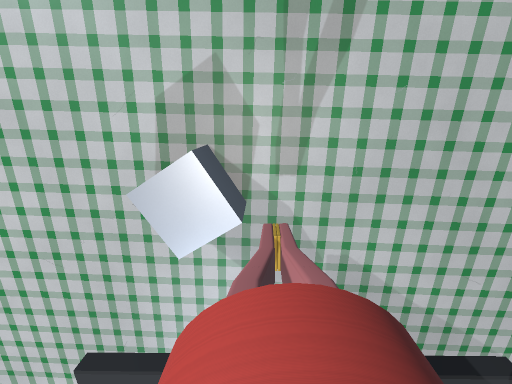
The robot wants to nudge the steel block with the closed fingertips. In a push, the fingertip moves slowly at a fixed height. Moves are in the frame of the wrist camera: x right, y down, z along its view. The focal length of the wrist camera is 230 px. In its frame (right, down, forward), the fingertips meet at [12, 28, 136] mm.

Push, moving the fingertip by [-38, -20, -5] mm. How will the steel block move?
It slides, and turns counterclockwise by about 20° (seen from above).

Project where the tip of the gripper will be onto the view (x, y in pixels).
[210, 205]

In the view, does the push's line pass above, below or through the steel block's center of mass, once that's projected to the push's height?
Above it
